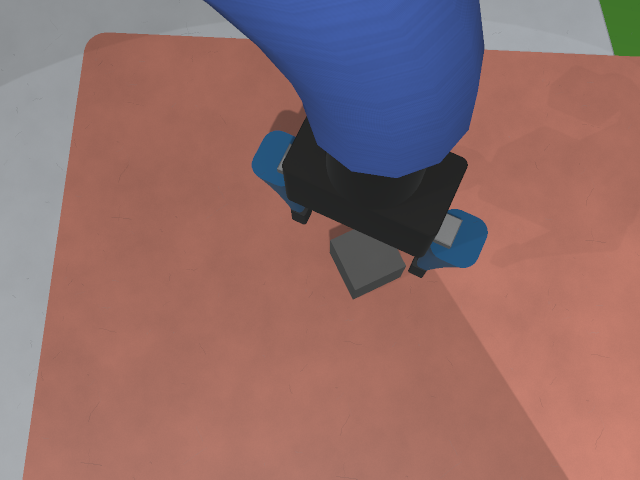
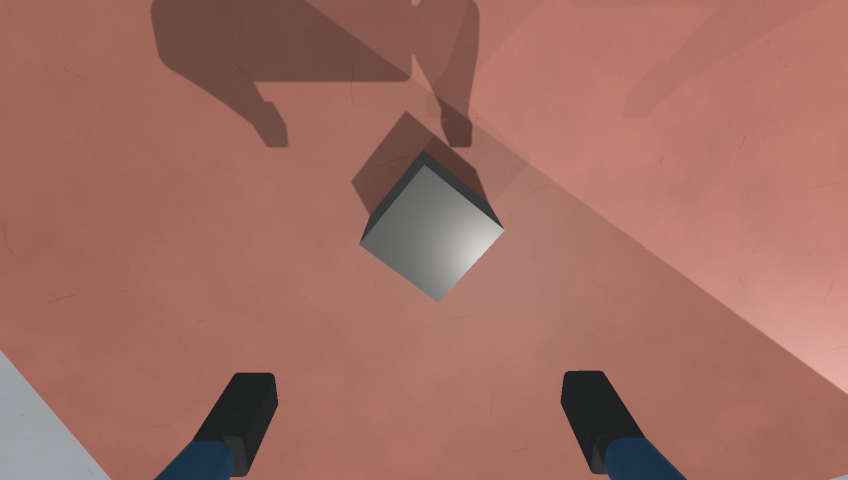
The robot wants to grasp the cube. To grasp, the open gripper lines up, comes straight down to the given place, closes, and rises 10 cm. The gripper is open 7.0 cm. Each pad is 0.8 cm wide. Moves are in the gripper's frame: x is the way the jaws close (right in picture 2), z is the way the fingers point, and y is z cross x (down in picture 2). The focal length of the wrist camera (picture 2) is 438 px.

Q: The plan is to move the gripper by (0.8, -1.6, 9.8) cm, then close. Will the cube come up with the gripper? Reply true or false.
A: true
